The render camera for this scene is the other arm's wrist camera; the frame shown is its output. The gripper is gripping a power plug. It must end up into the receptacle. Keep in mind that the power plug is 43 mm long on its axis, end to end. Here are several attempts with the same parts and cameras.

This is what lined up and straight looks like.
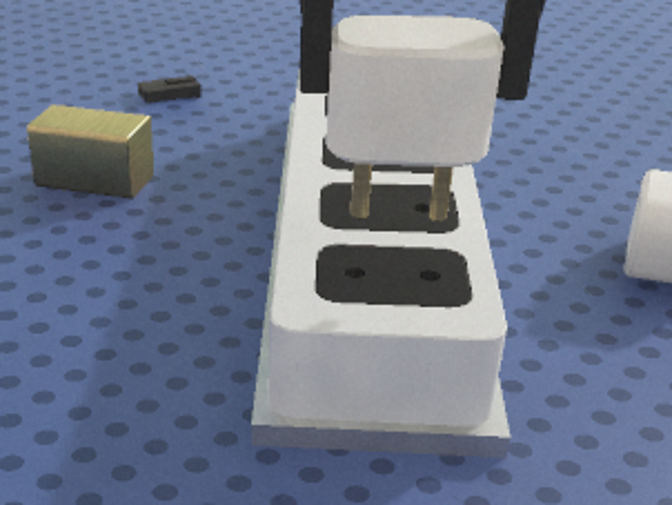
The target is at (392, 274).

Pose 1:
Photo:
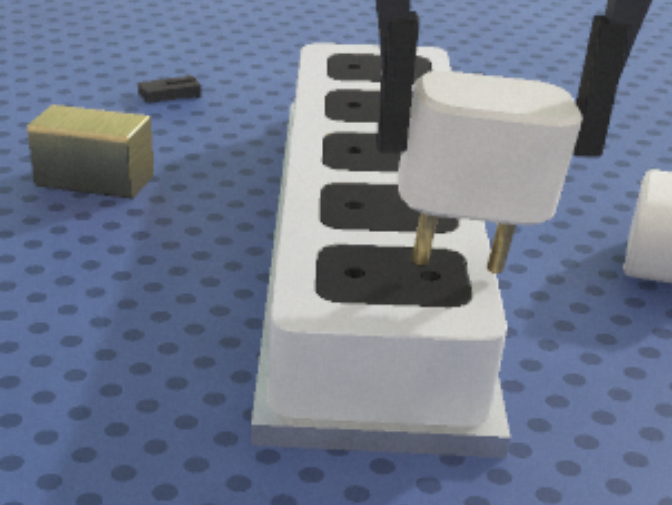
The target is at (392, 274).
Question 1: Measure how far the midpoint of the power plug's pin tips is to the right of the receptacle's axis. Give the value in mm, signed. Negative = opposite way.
15.7

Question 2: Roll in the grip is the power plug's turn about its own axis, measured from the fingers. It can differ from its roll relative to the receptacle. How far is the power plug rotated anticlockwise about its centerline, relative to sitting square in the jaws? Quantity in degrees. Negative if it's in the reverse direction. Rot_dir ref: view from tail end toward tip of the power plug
0.0
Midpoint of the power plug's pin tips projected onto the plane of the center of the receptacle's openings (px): (455, 276)
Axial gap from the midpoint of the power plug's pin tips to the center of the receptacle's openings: 2.9 mm

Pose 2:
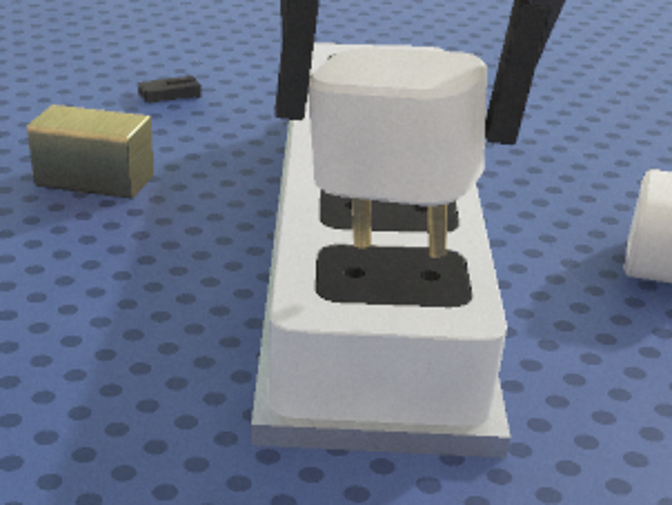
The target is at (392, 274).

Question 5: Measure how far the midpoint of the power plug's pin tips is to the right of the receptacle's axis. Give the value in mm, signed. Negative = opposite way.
1.1

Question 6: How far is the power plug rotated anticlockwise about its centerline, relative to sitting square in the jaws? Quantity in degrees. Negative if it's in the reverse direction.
-23.1

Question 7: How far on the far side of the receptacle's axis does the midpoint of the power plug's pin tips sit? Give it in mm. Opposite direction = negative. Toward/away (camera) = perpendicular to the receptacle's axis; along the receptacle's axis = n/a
-7.3
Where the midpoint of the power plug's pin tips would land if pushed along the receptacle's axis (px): (395, 288)
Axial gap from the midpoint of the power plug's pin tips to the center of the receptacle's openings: 10.5 mm

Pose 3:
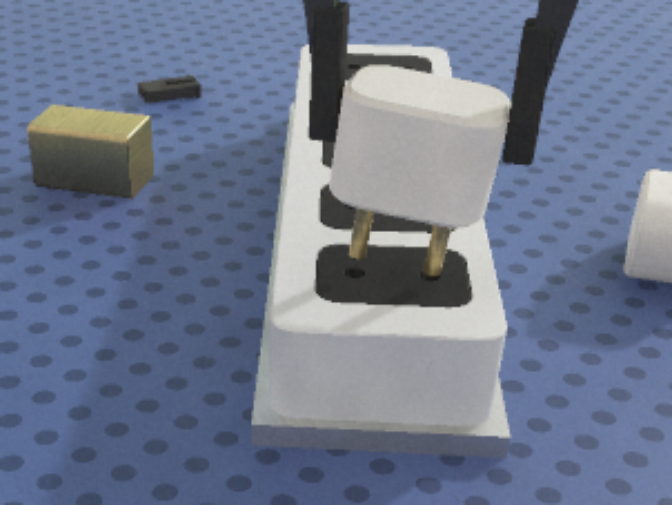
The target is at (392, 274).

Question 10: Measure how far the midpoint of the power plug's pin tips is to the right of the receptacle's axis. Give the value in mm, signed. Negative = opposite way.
0.2

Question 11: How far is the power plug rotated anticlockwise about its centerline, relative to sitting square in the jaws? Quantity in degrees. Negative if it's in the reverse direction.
0.0

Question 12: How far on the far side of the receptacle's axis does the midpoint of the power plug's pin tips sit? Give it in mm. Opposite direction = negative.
-2.5
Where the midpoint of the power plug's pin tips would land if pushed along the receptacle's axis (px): (392, 279)
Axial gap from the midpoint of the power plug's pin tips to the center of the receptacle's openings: 4.0 mm

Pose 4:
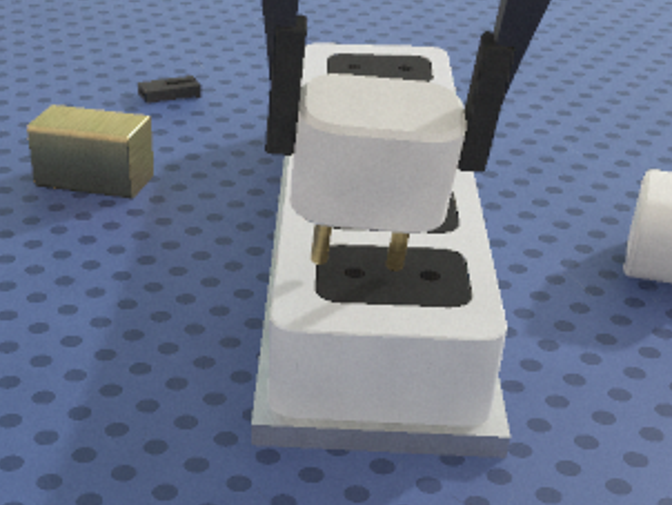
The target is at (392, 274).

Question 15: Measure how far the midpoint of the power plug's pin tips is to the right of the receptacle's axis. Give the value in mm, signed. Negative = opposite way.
-9.2

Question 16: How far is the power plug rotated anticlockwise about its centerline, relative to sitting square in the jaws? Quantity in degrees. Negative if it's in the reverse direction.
0.0

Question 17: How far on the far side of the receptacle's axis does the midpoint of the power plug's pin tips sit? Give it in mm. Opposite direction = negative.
-1.3
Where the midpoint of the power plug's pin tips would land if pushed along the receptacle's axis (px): (355, 274)
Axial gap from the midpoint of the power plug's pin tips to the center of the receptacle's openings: 2.8 mm

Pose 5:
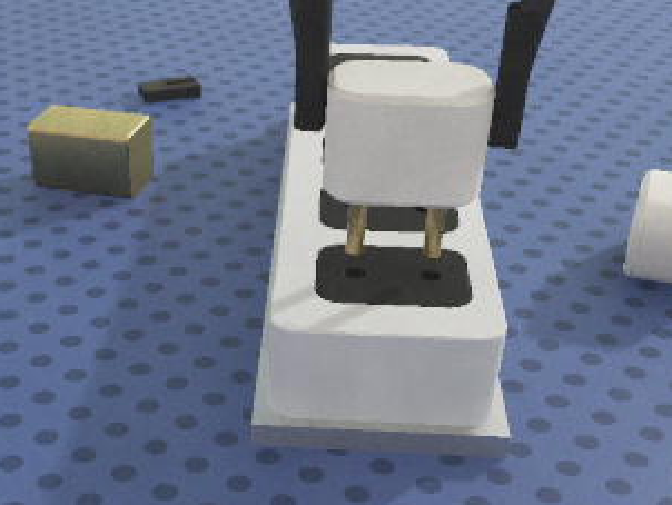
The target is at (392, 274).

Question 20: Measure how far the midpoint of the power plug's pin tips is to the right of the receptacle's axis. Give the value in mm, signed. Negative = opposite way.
-0.4

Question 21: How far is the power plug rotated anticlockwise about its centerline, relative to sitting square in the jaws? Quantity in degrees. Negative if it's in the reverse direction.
8.5
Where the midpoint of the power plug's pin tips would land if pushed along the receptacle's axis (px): (390, 274)
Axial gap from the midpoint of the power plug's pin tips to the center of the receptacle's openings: 5.6 mm

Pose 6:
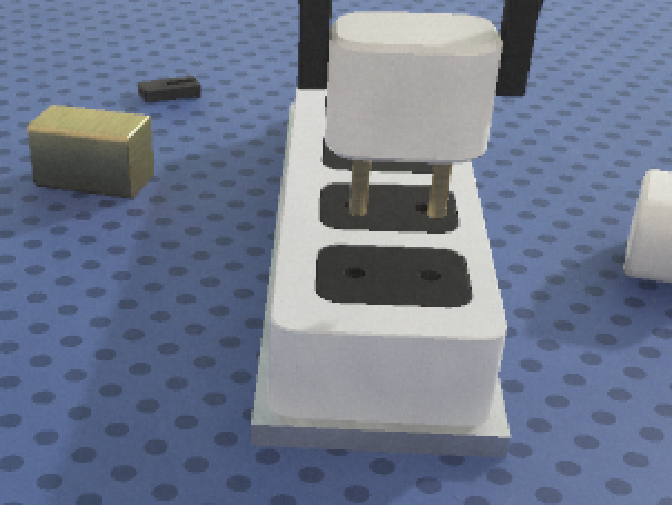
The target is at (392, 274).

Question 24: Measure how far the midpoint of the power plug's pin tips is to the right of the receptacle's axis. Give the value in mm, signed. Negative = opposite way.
-0.3

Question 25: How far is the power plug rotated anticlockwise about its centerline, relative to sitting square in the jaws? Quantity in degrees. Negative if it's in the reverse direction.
0.0
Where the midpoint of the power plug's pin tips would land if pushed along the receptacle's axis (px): (391, 274)
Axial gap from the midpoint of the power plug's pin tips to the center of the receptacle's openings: 16.2 mm

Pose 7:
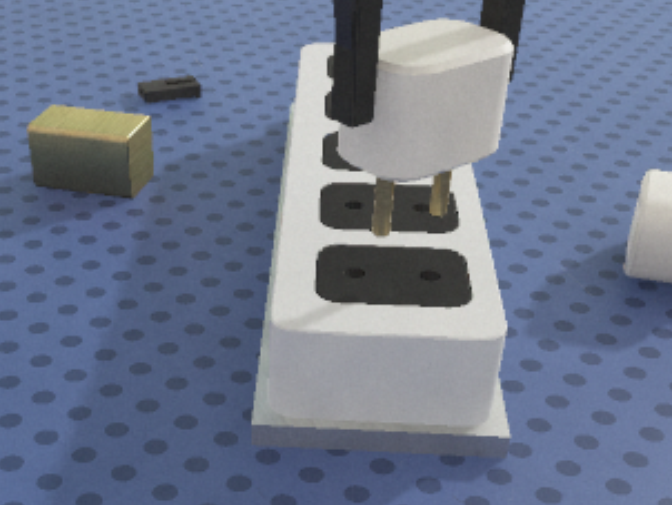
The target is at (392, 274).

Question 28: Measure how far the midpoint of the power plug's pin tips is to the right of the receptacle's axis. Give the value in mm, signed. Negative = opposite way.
2.9

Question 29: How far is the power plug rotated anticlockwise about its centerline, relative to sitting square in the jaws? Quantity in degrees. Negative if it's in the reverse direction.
0.0

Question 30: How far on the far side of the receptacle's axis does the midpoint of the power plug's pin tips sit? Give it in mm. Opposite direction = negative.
1.9
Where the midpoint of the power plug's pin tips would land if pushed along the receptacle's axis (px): (404, 271)
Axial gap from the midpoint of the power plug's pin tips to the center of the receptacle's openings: 13.1 mm
